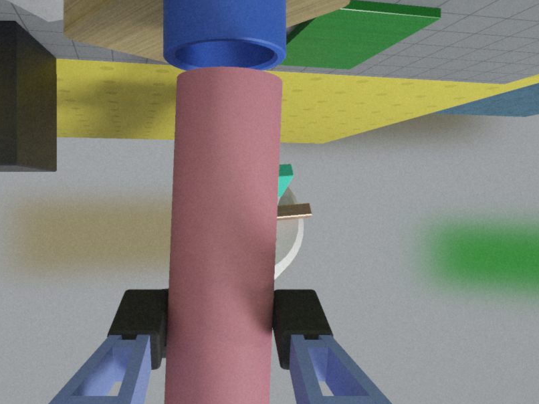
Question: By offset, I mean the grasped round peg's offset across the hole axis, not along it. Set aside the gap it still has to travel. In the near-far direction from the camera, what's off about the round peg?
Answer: It's too near the camera.
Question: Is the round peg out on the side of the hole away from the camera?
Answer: No
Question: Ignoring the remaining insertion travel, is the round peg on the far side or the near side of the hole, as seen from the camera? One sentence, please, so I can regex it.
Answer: It is on the near side.
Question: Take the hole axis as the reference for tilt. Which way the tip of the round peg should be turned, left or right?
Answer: It should be turned to the left.
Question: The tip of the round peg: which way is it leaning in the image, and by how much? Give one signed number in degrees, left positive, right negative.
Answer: -2°
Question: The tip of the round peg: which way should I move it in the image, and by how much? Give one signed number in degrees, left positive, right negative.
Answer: 2°
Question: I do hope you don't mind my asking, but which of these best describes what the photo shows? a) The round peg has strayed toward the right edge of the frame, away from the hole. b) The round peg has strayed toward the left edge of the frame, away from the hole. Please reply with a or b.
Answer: a
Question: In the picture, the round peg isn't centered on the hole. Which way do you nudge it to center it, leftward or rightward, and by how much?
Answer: Leftward, 1.2 mm
